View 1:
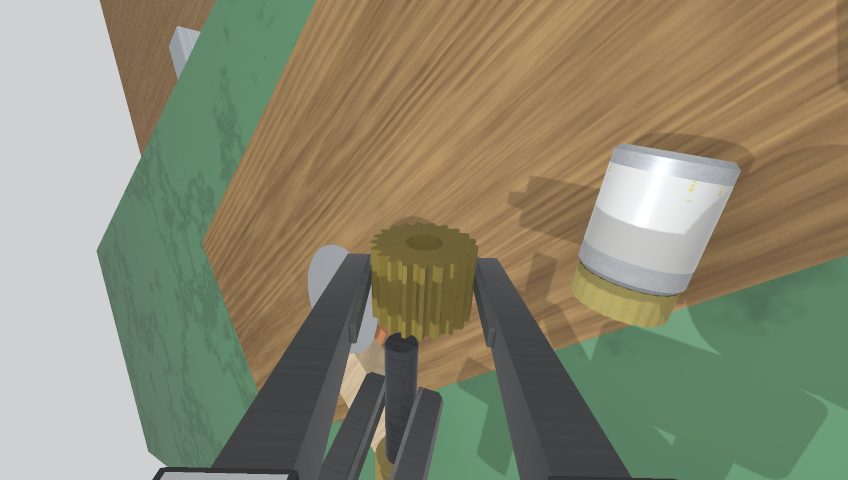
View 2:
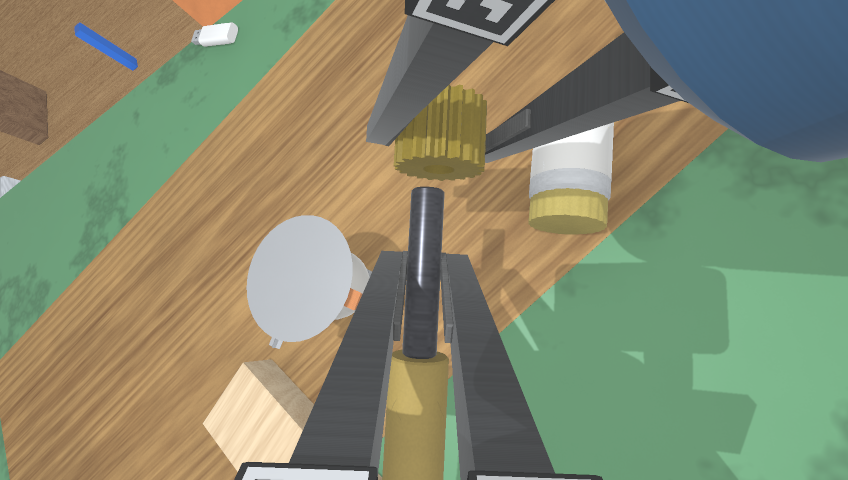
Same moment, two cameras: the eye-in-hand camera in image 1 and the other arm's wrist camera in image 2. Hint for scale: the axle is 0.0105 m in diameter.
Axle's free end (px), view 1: (401, 341)
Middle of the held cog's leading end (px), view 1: (421, 307)
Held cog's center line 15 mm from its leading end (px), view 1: (423, 265)
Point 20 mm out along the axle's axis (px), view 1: (402, 286)
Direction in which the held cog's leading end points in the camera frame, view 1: [-0.04, 0.91, 0.41]
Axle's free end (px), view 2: (428, 189)
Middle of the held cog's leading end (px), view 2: (438, 169)
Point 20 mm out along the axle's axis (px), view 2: (431, 128)
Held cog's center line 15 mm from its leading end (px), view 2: (441, 126)
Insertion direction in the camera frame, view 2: [-0.05, 1.00, -0.08]
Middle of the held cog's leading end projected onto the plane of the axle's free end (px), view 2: (437, 195)
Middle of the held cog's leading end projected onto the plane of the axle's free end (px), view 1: (420, 330)

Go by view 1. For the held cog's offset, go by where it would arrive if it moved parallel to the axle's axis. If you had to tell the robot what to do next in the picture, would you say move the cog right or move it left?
I'd say move it left.

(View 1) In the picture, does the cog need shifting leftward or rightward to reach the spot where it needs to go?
It needs shifting leftward.

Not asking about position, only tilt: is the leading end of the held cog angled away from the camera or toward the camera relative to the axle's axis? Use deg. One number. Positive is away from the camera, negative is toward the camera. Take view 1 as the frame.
0

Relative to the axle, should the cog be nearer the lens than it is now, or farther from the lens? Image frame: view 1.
Nearer
